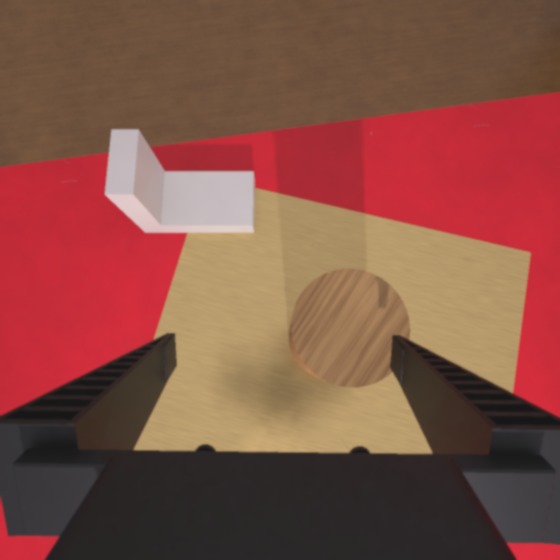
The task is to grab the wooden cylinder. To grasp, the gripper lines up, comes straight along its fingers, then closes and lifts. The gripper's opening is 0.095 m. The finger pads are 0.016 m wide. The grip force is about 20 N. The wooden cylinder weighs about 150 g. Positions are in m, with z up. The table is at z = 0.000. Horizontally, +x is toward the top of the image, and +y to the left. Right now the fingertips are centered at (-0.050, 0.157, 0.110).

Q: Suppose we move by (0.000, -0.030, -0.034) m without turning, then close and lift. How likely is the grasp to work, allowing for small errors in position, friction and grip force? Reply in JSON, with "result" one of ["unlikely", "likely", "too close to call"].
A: {"result": "likely"}

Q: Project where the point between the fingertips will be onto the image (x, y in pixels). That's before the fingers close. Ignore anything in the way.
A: (339, 353)

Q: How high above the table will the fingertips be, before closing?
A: 0.076 m
